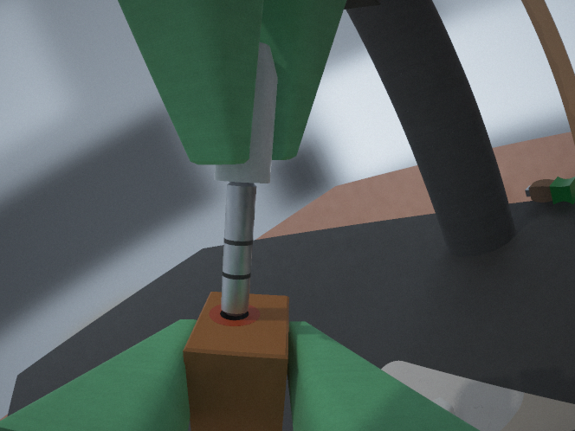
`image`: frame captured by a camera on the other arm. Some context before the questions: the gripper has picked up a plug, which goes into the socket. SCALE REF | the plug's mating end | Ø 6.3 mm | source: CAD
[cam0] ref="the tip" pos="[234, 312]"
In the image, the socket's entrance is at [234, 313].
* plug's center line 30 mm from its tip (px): [242, 180]
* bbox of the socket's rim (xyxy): [220, 307, 248, 320]
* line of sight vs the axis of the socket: 62°
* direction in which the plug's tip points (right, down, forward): [-0.07, 0.96, 0.27]
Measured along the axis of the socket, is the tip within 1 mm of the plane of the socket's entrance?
yes
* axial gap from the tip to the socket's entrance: 0.4 mm
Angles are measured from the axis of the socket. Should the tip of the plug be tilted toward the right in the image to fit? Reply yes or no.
yes
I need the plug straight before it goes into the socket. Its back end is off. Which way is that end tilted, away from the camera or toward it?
Away from the camera.
